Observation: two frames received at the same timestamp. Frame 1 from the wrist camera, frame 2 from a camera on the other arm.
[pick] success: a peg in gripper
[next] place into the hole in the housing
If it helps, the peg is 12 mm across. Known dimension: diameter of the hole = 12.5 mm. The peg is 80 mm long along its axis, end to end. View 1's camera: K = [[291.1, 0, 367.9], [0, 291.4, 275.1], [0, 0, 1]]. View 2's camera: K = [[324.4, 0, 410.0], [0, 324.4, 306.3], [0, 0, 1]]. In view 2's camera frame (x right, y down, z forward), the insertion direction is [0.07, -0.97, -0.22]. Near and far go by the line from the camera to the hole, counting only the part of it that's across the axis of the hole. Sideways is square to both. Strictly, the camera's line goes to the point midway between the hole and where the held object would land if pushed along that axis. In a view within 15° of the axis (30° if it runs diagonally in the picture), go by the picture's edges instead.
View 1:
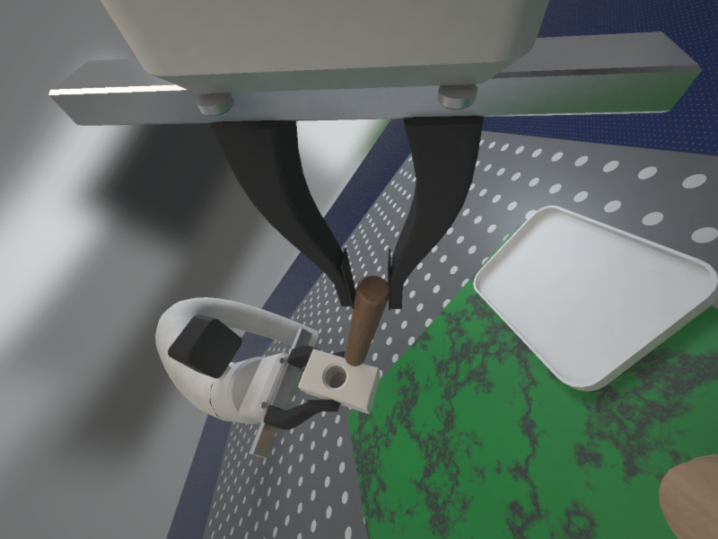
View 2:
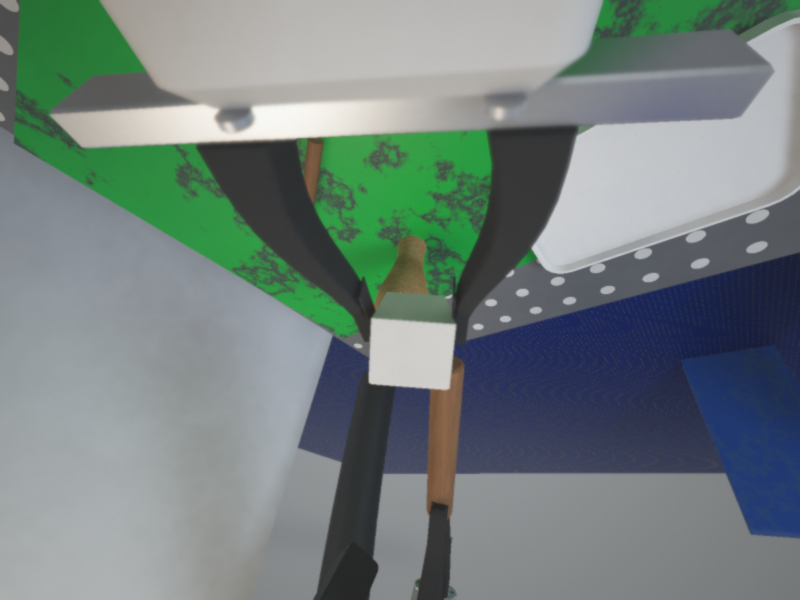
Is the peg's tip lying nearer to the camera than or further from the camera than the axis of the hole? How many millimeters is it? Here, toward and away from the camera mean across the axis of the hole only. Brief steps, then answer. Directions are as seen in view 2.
View 2: tip at (447, 362), hole at (411, 362)
View 1: tip at (354, 356), hole at (335, 376)
Let g be the gap along the axis, d the offset away from view 2's camera, and s the offset to the right in view 2
s ≈ 12.8 mm
In view 2 it looks -1.2 mm out along the axis: 0.92 g - 0.38 d + 0.02 s = -1.2
In view 1 it looks 1.7 mm out along the axis: 0.29 g - 0.76 d + 0.58 s = 1.7
Solving: g = 1.8 mm, d = 8.2 mm
Answer: Further, 8.2 mm
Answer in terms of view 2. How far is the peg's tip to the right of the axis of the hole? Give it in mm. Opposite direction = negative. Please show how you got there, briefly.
Tip at (447, 362), hole at (411, 362)
Gap along the axis ≈ 1.9 mm
Pushed straight in, it lands at (448, 357)
Its miss has a component of 36.6 px to the right
Scale that way ≈ 2.86 px/mm
Offset = 36.6 / 2.86 = 12.8 mm
Answer: 12.8
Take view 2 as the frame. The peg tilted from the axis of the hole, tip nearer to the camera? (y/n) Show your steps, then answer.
Tip at (447, 362)
50 mm back along its center line: (442, 462)
If it were straight, that would be at (436, 479)
The difference has a component of 16.3 px further from the camera
At about 1.72 px/mm, that's 16.3 / 1.72 = 9.5 mm
Its tail end leans asin(9.5 / 50) = 11° that way, so its tip points nearer to the camera
Answer: Yes
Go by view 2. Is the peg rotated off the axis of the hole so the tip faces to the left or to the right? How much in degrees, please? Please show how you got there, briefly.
Tip at (447, 362)
50 mm back along its center line: (442, 462)
If it were straight, that would be at (436, 479)
The difference has a component of 5.7 px to the right
At about 2.45 px/mm, that's 5.7 / 2.45 = 2.3 mm
Its tail end leans asin(2.3 / 50) = 3° that way, so its tip points to the left
Answer: Left, 3°
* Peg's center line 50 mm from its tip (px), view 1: (364, 322)
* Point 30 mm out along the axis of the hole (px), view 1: (324, 361)
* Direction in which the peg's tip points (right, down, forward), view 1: [-0.12, 0.53, 0.84]
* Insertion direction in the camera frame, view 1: [0.07, 0.53, 0.85]
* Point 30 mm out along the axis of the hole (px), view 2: (405, 440)
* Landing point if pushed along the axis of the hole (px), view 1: (355, 357)
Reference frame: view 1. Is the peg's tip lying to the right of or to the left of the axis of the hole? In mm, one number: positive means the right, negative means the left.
14.9
